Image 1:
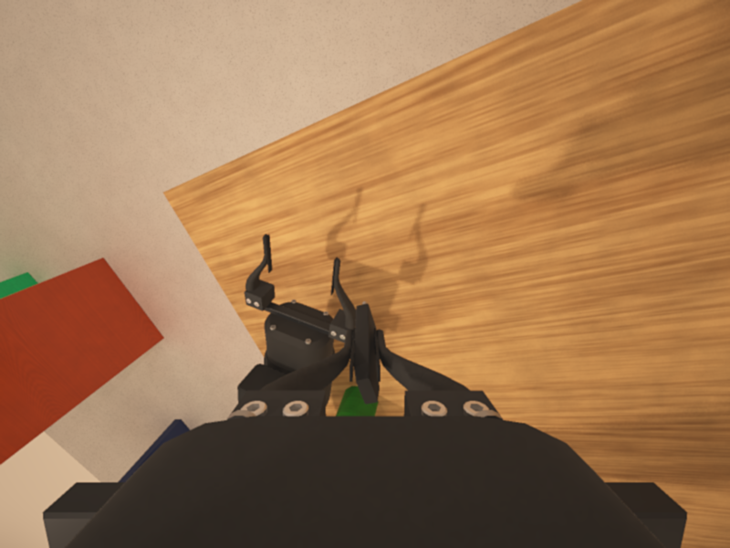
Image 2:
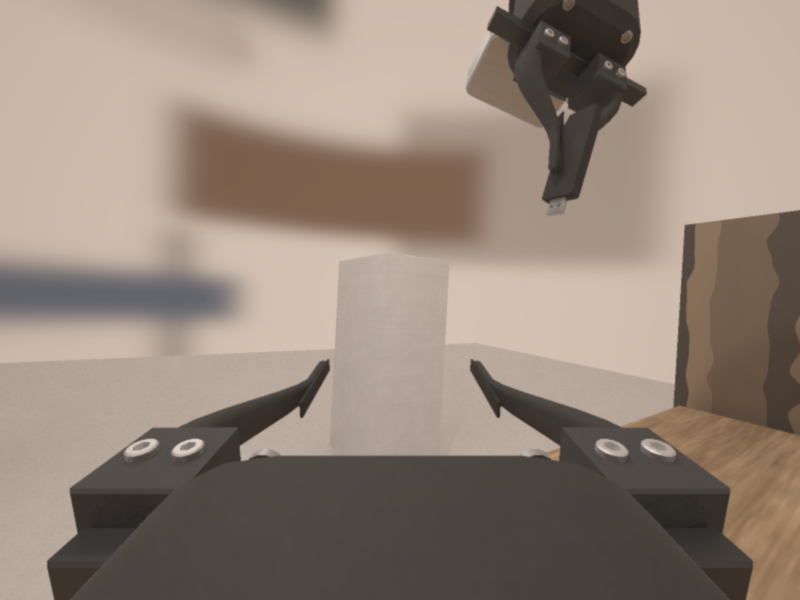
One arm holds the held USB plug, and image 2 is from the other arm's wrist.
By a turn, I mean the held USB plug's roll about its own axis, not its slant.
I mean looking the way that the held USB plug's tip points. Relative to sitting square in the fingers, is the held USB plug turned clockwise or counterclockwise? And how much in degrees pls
Counterclockwise, 15°

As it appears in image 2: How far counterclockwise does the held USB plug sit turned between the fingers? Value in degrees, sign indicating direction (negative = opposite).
-15
